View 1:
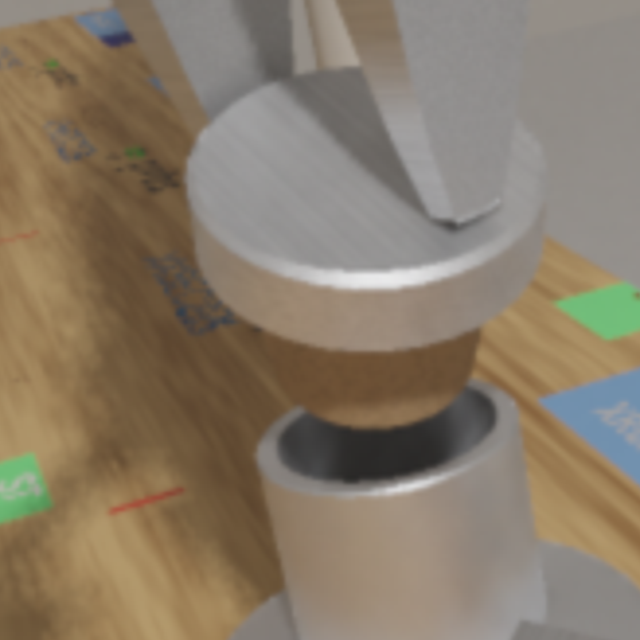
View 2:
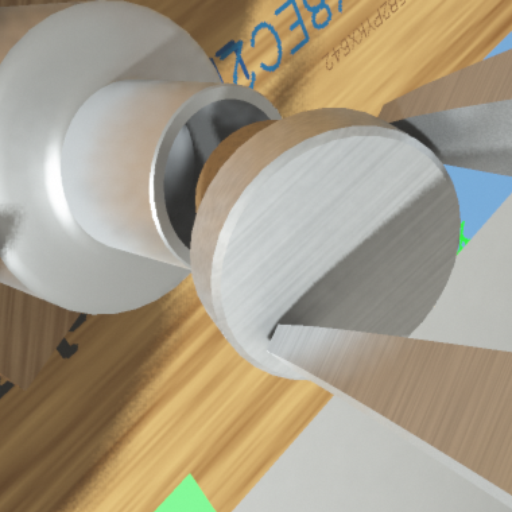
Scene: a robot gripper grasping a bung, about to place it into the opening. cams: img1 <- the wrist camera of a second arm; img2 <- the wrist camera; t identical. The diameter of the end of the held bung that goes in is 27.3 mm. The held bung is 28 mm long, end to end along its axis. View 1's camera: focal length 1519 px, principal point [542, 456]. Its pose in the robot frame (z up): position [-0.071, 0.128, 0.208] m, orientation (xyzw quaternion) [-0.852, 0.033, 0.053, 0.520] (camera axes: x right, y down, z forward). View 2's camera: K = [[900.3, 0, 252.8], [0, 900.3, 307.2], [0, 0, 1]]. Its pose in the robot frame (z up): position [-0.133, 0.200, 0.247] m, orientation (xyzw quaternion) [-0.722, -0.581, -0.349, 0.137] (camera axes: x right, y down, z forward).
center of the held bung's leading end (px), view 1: [374, 355]
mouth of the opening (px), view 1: [387, 428]
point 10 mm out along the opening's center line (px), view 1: [373, 354]
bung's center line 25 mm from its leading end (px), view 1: [369, 186]
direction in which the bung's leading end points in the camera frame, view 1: [-0.06, 0.68, 0.73]
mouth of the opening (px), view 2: [229, 181]
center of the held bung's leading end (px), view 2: [265, 192]
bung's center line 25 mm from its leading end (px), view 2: [334, 254]
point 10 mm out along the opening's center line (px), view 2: [268, 188]
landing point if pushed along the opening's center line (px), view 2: [224, 185]
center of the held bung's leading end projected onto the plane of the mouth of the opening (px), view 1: [389, 432]
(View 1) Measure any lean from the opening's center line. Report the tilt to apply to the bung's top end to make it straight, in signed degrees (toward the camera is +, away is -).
-21.6°
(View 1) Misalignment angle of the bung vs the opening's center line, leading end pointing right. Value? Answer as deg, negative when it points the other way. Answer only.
-6.6
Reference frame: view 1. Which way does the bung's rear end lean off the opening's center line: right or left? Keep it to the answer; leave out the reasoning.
right
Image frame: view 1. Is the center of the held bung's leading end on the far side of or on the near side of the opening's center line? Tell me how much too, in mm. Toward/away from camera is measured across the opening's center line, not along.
near side, 1.2 mm
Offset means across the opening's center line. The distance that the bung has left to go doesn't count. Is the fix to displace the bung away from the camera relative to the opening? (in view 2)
Yes
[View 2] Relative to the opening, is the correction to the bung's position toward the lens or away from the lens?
Away from the lens
